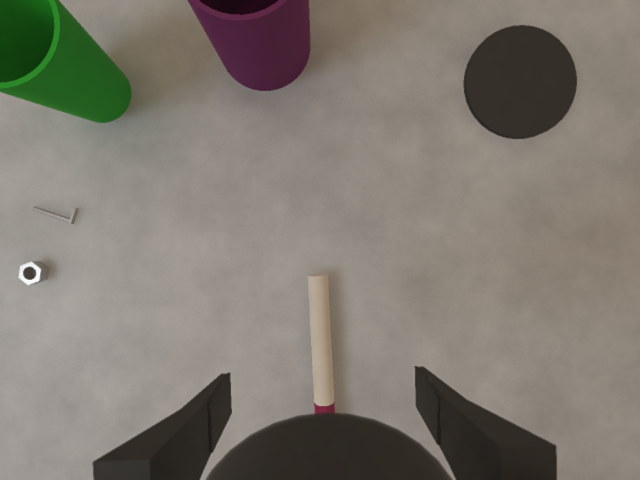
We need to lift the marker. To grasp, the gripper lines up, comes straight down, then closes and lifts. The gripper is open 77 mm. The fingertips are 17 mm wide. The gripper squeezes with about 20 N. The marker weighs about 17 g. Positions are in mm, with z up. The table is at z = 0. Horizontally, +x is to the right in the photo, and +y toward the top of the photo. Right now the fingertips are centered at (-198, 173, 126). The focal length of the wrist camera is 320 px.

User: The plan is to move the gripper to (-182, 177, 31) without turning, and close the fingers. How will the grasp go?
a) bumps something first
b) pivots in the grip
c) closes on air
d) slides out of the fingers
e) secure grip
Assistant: c

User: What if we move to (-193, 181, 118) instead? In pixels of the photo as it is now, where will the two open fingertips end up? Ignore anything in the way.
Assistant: (247, 366) and (421, 360)

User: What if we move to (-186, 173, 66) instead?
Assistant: (278, 343) and (404, 339)

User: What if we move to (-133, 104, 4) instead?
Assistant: (354, 402) and (449, 398)

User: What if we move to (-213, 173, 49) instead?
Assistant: (240, 334) and (357, 330)

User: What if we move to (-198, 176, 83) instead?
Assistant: (252, 347) and (391, 343)

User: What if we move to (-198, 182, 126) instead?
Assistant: (231, 372) and (415, 365)
